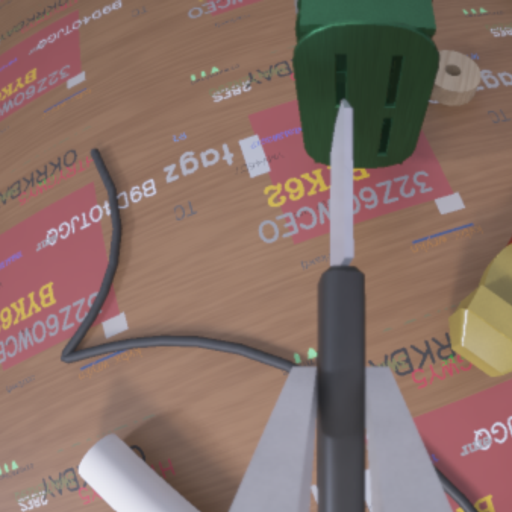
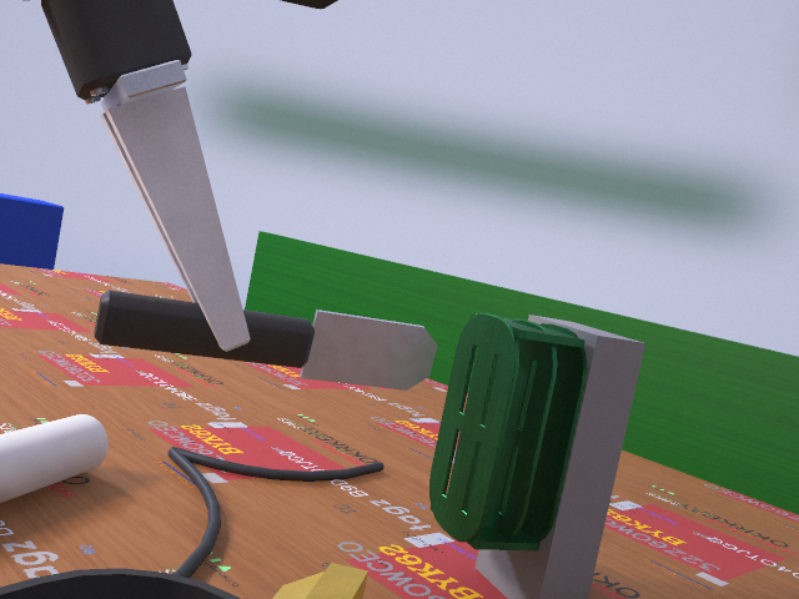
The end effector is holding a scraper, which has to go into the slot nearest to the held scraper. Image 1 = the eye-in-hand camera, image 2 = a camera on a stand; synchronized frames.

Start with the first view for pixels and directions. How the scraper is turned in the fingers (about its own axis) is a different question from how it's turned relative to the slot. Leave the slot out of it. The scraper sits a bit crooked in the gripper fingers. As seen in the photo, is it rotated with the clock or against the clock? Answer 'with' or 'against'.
with
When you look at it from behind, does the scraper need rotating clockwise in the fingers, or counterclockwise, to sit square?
counterclockwise
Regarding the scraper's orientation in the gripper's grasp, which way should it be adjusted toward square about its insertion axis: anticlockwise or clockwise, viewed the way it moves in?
Anticlockwise
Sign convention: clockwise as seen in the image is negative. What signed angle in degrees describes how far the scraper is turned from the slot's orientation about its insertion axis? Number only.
-9
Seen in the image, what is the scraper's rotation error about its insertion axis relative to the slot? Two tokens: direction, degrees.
clockwise 9
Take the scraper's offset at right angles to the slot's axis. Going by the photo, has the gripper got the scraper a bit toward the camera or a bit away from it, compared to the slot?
A bit toward the camera, 5.5 mm.
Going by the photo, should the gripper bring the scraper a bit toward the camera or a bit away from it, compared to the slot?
A bit away from the camera, 5.5 mm.
